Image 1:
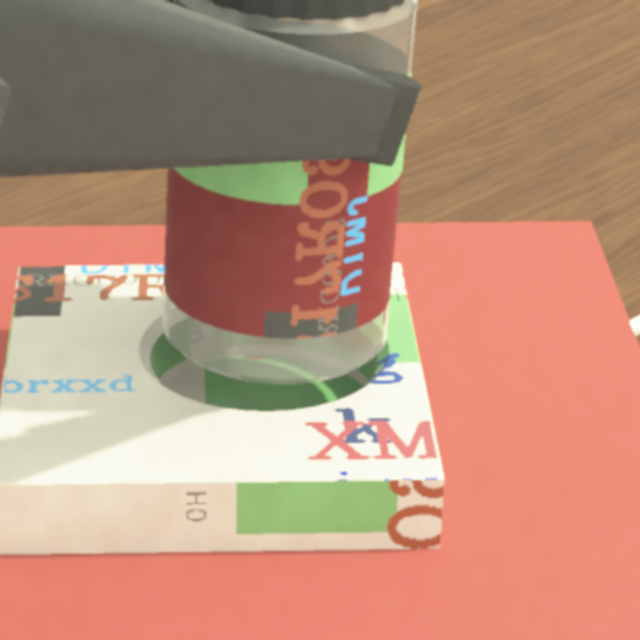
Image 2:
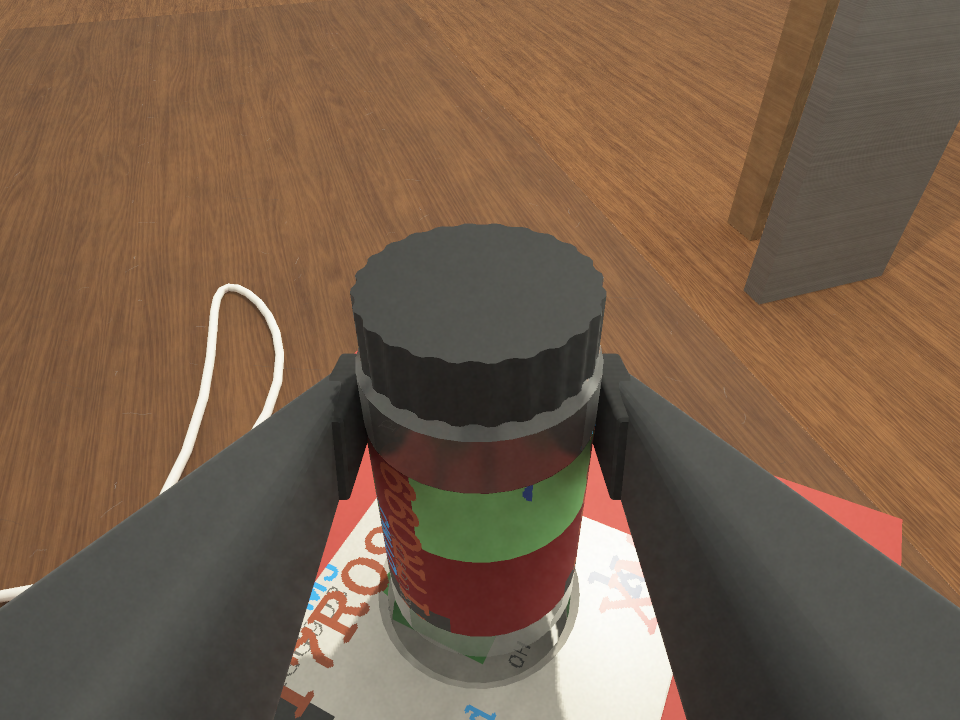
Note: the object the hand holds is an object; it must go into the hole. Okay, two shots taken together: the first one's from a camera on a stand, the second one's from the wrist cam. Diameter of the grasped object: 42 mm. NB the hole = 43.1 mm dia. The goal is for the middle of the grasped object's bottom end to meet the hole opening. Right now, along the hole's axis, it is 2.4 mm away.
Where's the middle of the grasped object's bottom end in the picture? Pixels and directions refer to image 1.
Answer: (273, 336)
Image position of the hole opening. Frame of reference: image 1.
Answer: (264, 347)
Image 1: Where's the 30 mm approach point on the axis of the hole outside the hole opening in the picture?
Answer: (265, 202)
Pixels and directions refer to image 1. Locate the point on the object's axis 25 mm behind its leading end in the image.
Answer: (281, 213)
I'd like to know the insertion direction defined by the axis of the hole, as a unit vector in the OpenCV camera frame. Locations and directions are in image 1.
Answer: [0.00, 0.86, 0.51]
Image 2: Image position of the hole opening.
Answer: (479, 584)
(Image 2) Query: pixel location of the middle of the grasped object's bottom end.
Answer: (482, 572)
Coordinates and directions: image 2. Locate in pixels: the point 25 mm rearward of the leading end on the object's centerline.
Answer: (481, 505)
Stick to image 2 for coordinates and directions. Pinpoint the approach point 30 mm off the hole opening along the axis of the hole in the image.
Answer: (478, 510)
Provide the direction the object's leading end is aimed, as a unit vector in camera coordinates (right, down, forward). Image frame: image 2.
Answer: [0.01, 0.77, 0.63]
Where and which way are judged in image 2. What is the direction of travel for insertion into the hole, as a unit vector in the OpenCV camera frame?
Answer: [0.00, 0.74, 0.68]
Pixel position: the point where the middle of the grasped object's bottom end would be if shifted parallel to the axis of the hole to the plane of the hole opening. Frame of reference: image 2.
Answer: (482, 578)
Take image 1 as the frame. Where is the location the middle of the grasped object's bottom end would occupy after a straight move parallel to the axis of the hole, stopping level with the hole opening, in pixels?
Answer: (273, 347)
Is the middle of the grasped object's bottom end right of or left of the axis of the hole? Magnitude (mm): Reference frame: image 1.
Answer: 1.8 mm right
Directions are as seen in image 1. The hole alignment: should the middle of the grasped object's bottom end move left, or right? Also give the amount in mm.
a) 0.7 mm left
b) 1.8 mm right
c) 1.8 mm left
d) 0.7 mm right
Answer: c
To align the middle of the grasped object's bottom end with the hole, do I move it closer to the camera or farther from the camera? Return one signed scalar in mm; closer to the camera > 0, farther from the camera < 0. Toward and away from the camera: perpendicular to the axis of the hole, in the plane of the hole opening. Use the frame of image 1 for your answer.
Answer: 0.1
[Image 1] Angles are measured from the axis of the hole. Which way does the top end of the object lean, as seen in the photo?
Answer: Right
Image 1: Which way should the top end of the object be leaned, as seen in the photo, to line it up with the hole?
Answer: Left
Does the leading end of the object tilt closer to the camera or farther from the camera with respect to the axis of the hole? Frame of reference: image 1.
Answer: closer
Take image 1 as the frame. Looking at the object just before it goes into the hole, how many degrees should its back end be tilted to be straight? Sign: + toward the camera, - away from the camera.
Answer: +2.0°
